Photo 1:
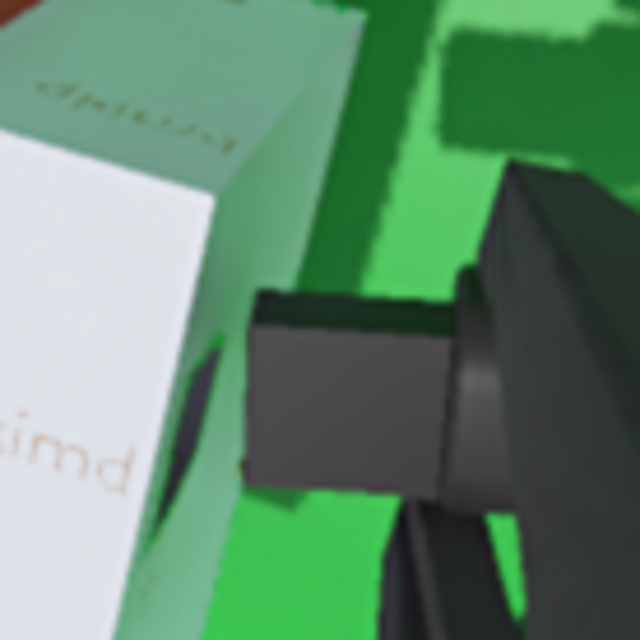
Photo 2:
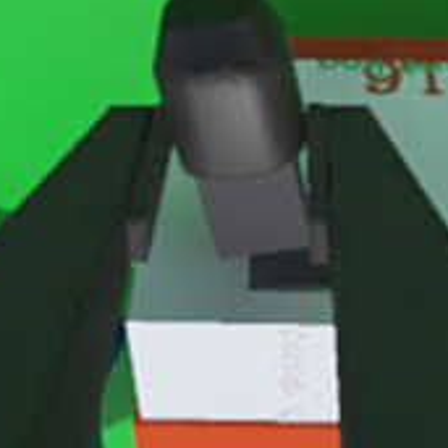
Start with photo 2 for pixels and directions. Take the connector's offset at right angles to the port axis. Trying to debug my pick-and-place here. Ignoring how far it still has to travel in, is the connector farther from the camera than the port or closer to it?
Farther
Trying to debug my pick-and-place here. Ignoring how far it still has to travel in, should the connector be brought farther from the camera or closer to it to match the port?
Closer
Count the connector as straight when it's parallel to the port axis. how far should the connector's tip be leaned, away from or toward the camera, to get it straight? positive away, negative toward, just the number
+9°
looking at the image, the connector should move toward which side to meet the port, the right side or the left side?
the right side
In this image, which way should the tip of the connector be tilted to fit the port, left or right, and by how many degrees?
Left, 11 degrees
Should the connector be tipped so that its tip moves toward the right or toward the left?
Its tip should move toward the left.
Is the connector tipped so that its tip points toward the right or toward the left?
Its tip points toward the right.
